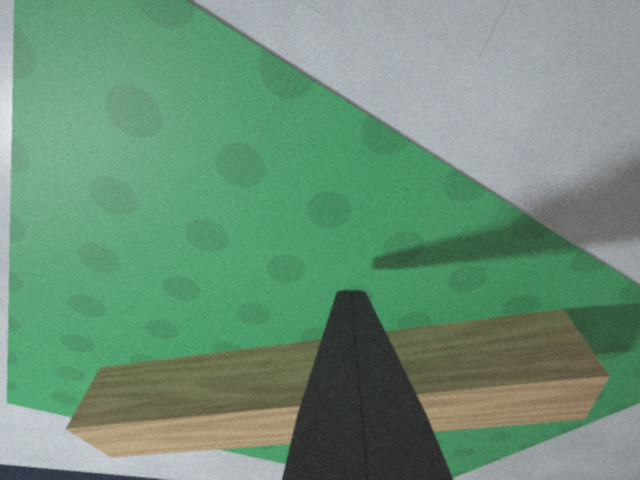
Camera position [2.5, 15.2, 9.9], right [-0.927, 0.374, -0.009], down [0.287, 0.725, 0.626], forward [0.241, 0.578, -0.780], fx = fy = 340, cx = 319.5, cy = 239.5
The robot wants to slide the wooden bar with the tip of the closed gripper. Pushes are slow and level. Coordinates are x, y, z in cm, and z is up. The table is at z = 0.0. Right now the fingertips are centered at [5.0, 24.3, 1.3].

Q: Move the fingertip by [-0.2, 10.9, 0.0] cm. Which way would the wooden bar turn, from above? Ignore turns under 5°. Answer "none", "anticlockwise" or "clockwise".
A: clockwise

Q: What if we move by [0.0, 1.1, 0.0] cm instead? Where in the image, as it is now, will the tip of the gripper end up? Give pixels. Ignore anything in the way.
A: [359, 312]
